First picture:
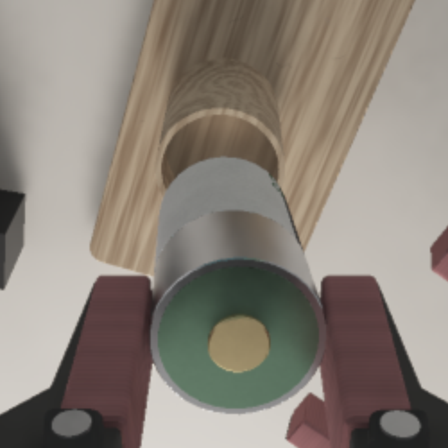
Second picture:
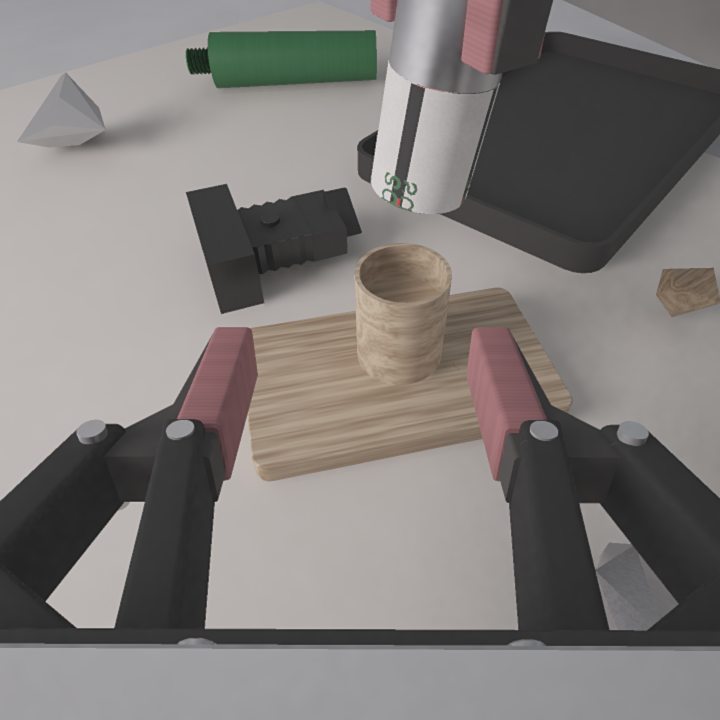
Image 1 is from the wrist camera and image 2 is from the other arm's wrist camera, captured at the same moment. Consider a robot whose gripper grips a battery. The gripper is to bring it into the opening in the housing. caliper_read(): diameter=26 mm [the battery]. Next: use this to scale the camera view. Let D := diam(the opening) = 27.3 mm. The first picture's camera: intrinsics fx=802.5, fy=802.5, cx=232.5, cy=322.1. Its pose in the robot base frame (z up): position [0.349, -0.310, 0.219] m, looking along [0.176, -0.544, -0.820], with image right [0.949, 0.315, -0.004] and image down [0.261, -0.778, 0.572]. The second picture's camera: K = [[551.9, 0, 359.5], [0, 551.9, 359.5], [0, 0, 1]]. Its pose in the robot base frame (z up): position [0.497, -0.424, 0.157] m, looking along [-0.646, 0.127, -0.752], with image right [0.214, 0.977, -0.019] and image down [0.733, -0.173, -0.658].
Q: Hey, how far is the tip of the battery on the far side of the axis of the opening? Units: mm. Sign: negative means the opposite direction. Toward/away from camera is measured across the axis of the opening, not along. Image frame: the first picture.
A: -3
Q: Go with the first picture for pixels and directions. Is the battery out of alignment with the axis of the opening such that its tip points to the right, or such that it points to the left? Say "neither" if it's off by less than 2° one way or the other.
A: left
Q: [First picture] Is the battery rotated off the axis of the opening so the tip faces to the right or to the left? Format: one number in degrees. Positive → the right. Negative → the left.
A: -3
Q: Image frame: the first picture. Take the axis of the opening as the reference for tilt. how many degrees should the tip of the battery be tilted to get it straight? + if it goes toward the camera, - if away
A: +7°
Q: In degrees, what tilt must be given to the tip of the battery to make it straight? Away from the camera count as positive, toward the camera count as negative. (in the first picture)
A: -7°
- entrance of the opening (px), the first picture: [220, 171]
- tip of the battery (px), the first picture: [224, 220]
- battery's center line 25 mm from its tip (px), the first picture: [230, 271]
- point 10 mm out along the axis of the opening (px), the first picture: [219, 190]
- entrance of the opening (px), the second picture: [403, 272]
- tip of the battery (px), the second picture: [418, 187]
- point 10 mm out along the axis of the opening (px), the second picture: [404, 246]
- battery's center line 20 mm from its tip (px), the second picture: [434, 114]
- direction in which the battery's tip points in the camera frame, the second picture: [-0.12, 0.67, 0.74]
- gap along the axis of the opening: 29 mm
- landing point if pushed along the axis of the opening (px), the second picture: [412, 272]
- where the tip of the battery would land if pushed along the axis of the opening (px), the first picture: [225, 160]
